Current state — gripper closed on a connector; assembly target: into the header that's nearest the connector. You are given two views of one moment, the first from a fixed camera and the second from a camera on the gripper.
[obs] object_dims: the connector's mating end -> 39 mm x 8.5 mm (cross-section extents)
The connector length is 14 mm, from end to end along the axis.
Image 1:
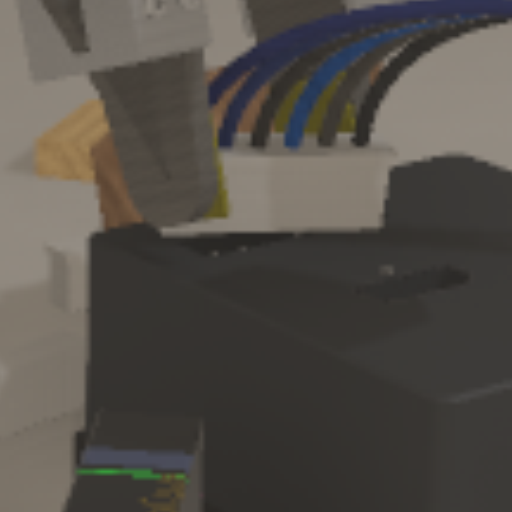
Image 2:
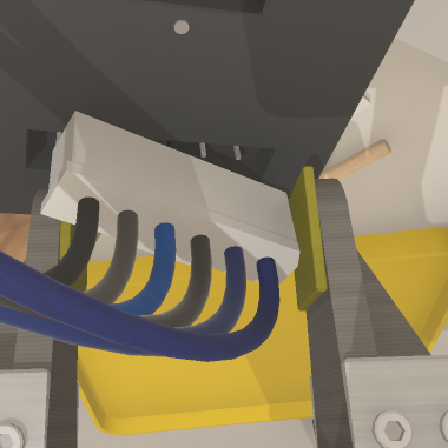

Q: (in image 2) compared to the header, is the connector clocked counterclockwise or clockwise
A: clockwise
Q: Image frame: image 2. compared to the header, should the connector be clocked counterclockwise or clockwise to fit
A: counterclockwise
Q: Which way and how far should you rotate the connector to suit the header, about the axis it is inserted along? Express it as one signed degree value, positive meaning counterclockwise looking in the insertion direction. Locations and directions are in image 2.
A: +20°
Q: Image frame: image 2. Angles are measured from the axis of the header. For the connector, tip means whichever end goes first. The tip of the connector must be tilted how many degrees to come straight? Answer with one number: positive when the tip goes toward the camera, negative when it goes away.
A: +8°
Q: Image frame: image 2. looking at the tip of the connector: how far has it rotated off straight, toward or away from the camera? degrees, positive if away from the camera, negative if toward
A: +8°
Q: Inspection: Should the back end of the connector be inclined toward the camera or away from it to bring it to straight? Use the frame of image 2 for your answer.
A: The back end should be inclined 8° away from the camera.
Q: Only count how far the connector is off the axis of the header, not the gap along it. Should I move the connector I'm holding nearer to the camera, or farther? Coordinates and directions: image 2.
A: I should move it nearer.
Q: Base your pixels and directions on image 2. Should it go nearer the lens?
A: Yes
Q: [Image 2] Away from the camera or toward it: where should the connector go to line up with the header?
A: Toward it
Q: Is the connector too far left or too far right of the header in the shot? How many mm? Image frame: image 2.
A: Right, 4 mm
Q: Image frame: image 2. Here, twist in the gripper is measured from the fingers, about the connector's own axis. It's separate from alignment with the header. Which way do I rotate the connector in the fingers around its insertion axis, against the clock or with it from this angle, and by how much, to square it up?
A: Against the clock, 31°
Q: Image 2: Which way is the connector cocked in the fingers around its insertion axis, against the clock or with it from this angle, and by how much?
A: With the clock, 31°
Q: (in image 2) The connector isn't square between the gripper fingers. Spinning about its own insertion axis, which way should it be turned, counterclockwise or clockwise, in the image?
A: counterclockwise
